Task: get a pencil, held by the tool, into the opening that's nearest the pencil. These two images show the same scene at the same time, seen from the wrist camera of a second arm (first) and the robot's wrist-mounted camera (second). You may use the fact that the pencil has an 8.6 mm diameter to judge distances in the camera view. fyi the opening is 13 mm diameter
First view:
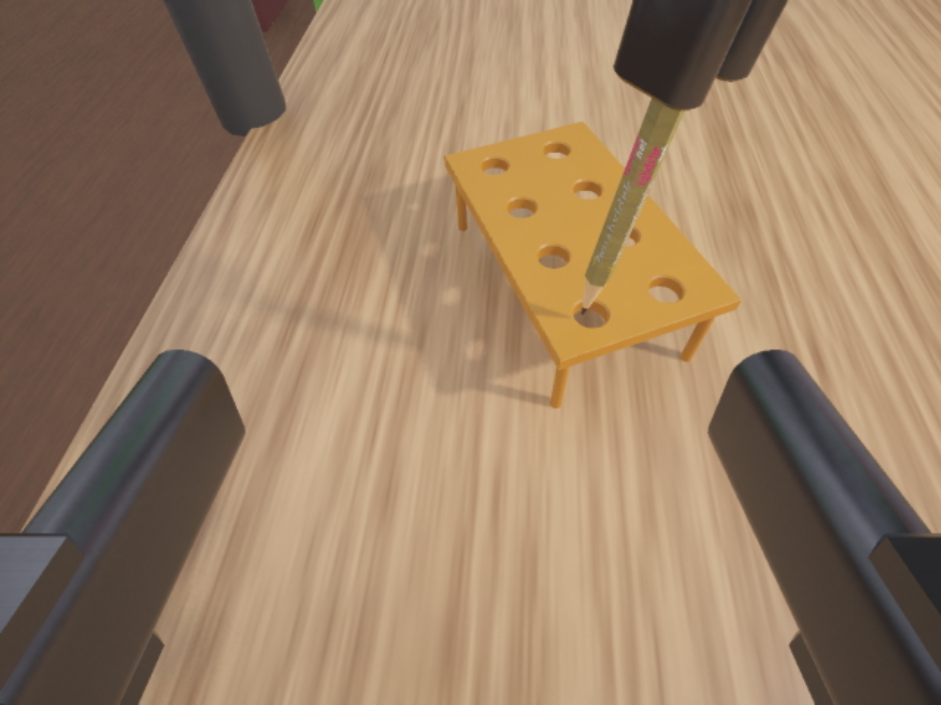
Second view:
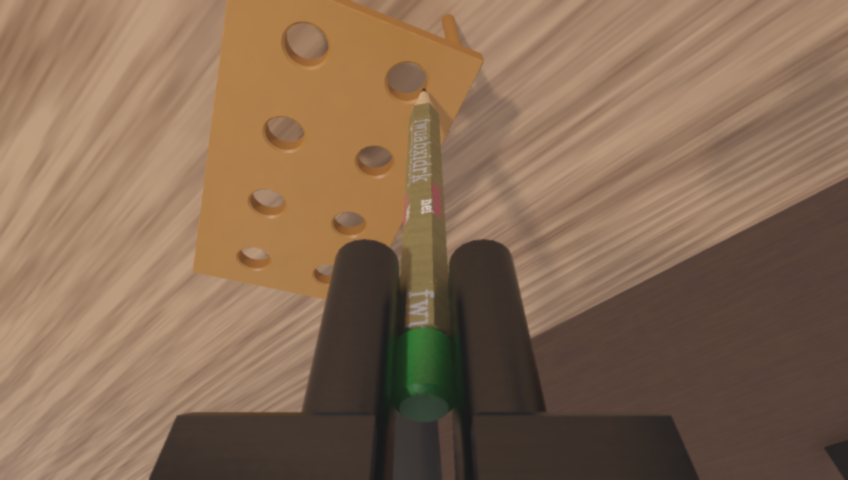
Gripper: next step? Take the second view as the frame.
Tilt the pencil's back end 2.8° right and 5.5° to the far side, pivoting on its leading end. Move the pencil 5 mm left. Then slide it straight in.
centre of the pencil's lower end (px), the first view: (582, 314)
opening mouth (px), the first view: (590, 313)
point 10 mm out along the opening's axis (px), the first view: (594, 295)
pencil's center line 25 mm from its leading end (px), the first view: (601, 267)
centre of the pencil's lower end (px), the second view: (423, 89)
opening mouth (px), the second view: (407, 83)
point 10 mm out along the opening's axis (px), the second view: (408, 98)
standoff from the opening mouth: 3 mm
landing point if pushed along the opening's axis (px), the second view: (423, 84)
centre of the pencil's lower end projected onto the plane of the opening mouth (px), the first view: (580, 320)
